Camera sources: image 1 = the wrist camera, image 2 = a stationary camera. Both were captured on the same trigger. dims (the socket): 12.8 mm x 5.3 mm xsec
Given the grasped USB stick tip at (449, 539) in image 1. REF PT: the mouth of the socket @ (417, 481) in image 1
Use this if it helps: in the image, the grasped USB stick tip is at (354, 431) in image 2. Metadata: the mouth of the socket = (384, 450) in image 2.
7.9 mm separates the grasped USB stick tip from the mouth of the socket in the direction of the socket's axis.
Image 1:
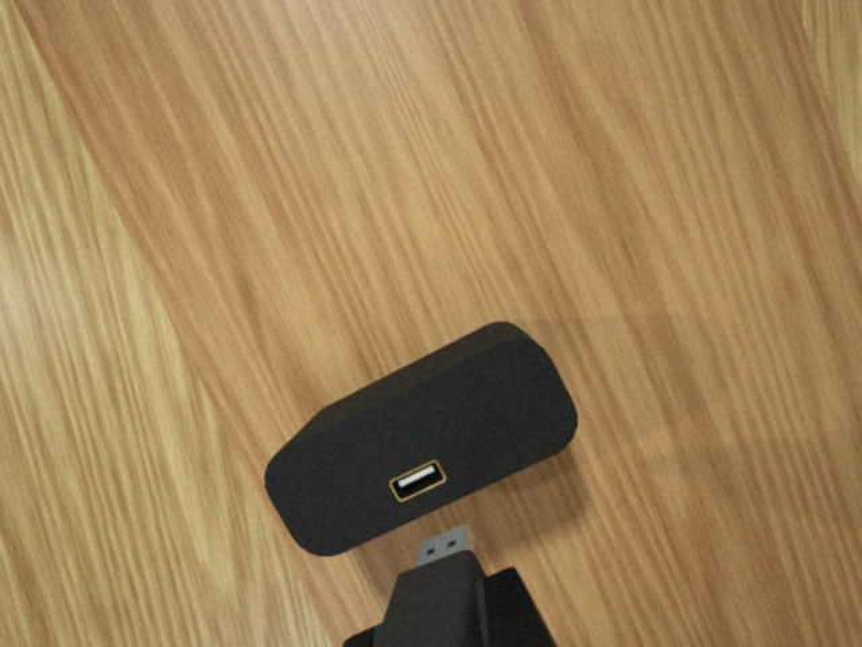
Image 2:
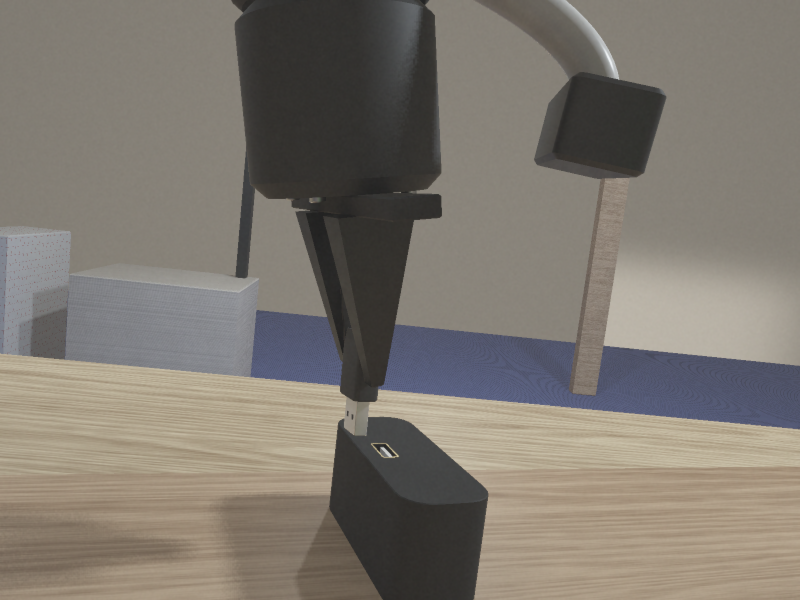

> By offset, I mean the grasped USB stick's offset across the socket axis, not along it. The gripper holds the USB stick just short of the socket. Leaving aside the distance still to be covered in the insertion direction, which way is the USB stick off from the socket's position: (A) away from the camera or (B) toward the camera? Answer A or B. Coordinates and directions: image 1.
A
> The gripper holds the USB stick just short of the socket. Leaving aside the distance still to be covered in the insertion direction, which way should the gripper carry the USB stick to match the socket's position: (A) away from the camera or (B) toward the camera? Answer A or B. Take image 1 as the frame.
B
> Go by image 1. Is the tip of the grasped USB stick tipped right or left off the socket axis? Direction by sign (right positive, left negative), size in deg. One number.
6
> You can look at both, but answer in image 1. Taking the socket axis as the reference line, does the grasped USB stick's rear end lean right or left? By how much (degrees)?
left, 6 degrees
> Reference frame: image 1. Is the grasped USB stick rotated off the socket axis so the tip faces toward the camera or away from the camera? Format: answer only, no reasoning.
toward
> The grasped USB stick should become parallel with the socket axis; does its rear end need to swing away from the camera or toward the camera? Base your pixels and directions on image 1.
toward
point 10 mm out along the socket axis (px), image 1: (413, 502)
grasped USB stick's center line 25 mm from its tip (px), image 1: (431, 631)
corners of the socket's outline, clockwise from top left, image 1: (390, 482), (435, 461), (445, 479), (400, 500)
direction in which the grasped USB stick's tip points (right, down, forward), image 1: [0.17, -0.15, 0.97]
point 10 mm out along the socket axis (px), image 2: (387, 423)
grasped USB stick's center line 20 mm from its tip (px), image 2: (360, 373)
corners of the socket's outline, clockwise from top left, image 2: (371, 443), (385, 443), (397, 456), (383, 457)
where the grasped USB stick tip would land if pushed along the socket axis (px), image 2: (352, 453)
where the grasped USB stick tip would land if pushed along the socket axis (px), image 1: (449, 520)
